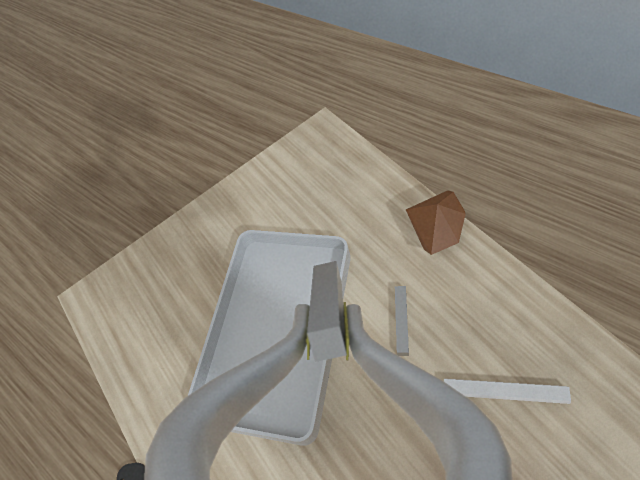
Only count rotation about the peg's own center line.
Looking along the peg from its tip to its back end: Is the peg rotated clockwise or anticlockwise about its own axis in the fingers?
Clockwise

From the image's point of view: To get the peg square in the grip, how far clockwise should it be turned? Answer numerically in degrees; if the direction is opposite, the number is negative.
13
